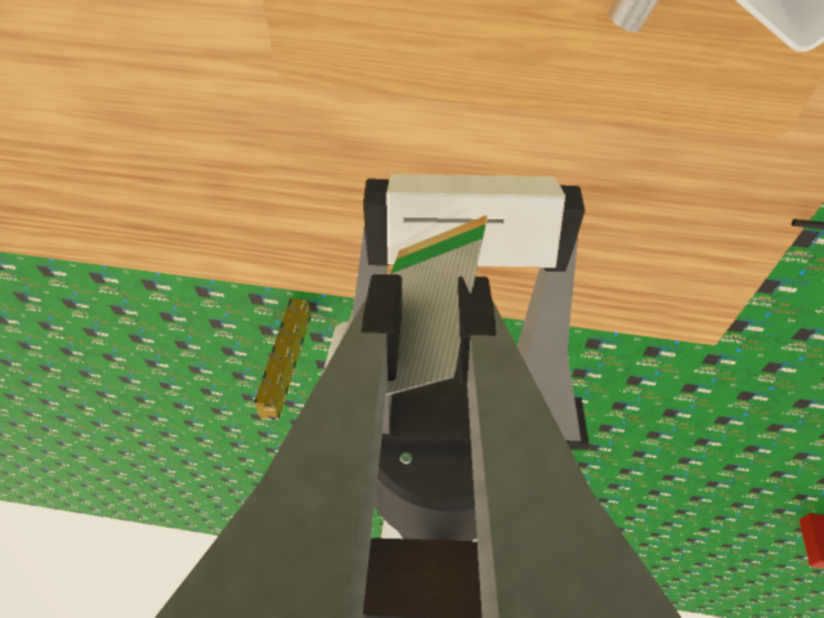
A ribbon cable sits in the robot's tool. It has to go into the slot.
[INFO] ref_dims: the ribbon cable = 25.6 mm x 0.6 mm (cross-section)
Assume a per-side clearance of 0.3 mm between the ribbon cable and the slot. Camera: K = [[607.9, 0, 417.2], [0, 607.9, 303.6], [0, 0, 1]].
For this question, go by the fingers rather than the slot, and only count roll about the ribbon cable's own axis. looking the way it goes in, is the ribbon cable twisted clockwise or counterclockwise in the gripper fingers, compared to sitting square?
counterclockwise
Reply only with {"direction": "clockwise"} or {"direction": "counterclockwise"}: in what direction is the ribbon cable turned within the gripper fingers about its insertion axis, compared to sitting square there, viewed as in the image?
{"direction": "counterclockwise"}
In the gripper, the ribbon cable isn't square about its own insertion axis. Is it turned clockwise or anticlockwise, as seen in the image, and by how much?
anticlockwise, 32.3°
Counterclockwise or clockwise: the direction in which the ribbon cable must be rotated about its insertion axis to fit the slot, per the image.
clockwise
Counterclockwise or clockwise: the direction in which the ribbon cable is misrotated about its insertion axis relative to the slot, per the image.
counterclockwise
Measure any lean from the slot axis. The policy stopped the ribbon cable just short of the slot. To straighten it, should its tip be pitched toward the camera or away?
Its tip should be pitched away from the camera.
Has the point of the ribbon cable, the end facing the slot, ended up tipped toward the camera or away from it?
Toward the camera
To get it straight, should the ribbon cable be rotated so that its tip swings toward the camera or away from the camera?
Away from the camera
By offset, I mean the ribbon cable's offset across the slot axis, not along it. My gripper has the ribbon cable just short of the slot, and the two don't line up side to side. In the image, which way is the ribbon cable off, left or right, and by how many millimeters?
Left, 3.2 mm
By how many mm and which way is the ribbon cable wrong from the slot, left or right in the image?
3.2 mm left
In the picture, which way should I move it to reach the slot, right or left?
right
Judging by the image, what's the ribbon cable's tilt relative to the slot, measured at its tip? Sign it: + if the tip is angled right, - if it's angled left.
10.5°
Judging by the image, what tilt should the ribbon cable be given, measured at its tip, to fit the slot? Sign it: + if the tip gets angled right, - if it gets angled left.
-10.5°
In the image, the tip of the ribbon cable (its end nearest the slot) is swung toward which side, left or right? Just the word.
right
